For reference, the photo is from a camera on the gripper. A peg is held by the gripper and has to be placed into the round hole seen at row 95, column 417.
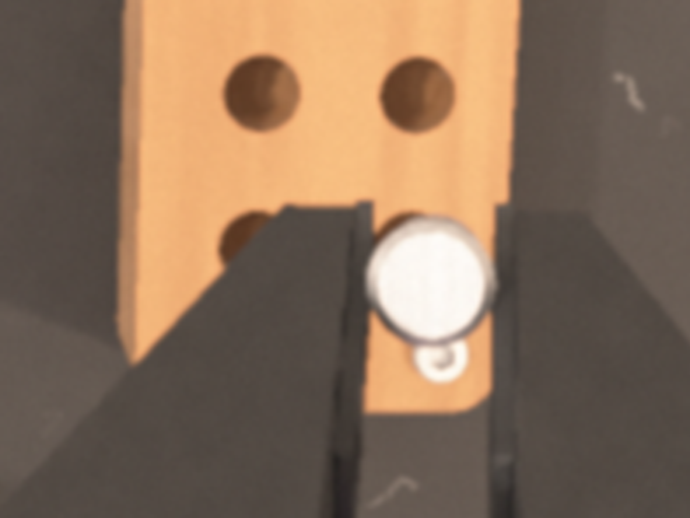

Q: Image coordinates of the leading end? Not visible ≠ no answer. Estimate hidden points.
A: (434, 264)
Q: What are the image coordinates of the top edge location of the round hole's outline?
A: (418, 56)
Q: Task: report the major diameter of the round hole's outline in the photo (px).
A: 79 px
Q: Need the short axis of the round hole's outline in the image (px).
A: 76 px
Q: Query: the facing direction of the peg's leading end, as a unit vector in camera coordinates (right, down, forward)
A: [0.08, -0.04, 1.00]
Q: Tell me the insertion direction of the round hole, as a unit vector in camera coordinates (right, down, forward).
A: [-0.14, -0.23, 0.96]
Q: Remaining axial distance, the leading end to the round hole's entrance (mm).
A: Can't tell exactly from nearly end-on: roughly 44 to 68 mm. A look from the side would settle it.
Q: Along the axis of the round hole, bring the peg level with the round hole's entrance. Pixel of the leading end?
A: (296, 116)
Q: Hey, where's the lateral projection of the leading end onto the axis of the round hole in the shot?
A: (594, 236)
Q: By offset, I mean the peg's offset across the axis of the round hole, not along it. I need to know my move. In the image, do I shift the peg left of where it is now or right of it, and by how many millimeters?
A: Right of it, 11 mm
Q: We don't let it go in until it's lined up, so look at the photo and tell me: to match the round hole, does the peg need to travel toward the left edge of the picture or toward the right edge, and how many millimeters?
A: Toward the right edge, 11 mm
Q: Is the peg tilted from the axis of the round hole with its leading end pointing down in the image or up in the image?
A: Down
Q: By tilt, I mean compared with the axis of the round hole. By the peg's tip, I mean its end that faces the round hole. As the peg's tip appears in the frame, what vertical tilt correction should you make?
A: Tip tilted up
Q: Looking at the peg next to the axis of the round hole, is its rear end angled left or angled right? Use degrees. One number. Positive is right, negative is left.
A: -12
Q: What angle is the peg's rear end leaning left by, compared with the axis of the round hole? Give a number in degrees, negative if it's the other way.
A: +12
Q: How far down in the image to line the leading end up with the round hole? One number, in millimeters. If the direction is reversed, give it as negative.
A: -2
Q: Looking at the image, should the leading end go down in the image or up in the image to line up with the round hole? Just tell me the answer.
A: Up
